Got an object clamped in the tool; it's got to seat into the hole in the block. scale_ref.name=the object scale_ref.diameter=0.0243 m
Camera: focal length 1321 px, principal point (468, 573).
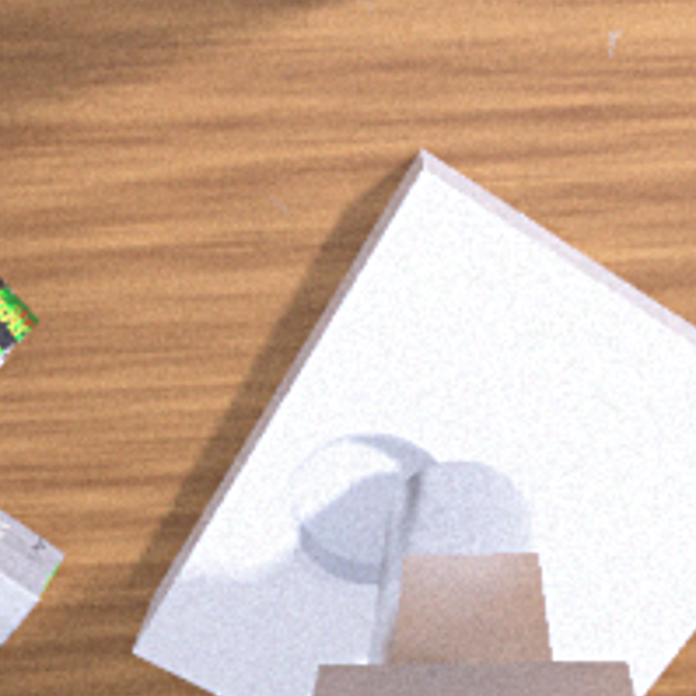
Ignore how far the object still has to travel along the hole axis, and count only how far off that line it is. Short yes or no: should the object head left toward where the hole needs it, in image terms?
Yes
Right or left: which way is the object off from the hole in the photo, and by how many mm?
Right, 15 mm
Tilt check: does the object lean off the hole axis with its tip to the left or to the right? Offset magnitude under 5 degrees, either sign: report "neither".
neither
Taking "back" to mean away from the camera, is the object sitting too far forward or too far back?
too far forward
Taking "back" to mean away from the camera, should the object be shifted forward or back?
back
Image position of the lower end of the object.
(459, 528)
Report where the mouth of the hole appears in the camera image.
(370, 516)
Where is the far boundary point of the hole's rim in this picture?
(372, 588)
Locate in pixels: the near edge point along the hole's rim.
(368, 440)
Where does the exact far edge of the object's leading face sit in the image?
(459, 594)
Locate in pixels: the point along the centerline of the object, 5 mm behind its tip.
(459, 540)
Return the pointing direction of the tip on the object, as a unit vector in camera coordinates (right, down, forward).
[0.00, -0.42, 0.91]
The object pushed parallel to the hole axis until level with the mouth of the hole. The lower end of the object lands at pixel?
(458, 509)
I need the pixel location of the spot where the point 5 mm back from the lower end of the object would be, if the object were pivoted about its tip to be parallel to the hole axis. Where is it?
(460, 540)
